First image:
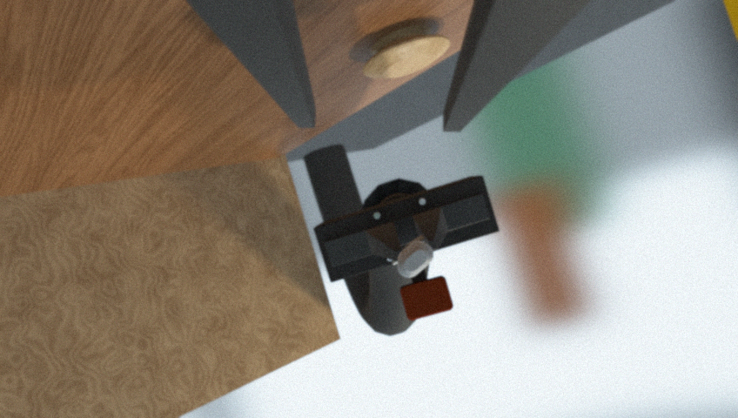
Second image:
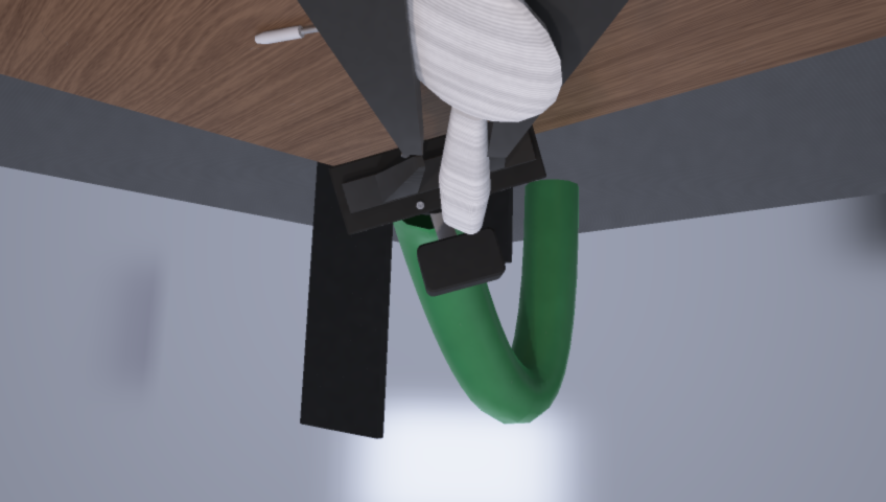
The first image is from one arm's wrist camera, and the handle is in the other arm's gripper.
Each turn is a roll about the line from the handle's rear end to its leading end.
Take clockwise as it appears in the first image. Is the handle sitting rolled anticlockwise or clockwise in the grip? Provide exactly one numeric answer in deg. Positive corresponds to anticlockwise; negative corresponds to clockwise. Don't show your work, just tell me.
+23
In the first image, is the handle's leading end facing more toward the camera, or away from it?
Toward
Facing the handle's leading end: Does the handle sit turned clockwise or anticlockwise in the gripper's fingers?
Anticlockwise
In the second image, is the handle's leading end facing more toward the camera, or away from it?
Away
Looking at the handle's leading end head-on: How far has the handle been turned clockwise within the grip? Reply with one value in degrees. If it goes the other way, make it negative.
-23
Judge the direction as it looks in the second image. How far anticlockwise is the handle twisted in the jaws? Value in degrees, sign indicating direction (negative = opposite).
-23
